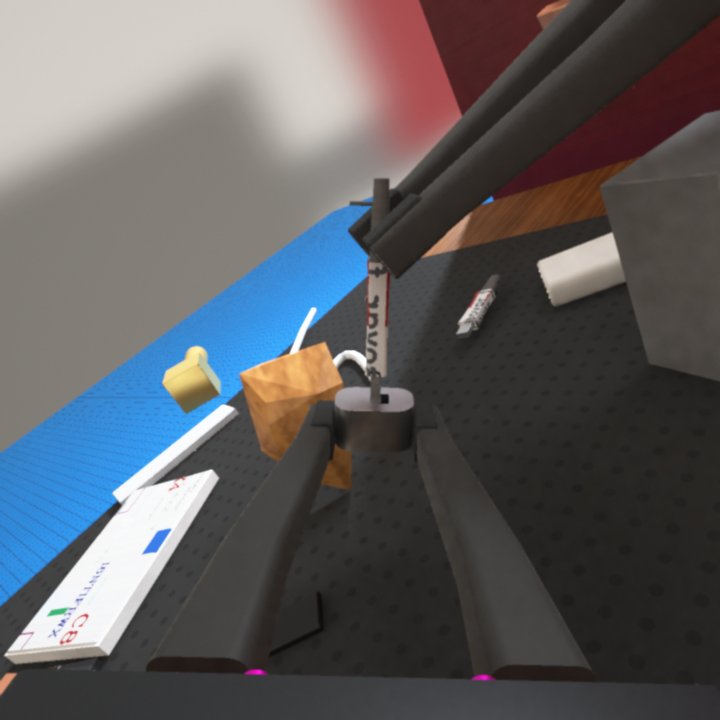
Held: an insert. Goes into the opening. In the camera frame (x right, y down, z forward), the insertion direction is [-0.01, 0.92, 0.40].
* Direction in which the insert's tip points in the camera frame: [-0.02, 0.93, 0.37]
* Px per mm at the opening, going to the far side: 1.3
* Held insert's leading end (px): (375, 398)
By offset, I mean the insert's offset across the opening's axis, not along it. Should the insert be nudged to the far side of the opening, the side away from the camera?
Yes
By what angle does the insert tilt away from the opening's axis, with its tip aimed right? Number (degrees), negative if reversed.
-0.6
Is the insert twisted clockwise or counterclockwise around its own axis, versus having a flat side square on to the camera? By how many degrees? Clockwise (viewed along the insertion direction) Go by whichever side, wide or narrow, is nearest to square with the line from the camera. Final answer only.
0.5° clockwise
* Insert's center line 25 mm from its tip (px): (377, 328)
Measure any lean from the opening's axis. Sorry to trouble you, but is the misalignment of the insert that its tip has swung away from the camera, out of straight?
No
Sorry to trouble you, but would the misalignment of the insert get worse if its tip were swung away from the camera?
No
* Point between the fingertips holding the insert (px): (370, 253)
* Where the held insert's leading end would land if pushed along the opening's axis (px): (375, 403)
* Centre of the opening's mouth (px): (383, 398)
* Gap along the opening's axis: 2 mm
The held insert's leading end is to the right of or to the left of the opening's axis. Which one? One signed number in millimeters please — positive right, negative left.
-3
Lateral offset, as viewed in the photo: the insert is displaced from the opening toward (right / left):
Left
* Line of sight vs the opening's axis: 62.8°
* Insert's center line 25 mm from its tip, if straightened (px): (376, 329)
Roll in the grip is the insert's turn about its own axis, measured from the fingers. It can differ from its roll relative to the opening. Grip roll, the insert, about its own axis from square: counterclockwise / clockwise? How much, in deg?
17.1° clockwise
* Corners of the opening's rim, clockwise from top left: (378, 393), (388, 394), (389, 403), (378, 403)
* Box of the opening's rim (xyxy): [378, 393, 389, 403]
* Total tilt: 2.1°
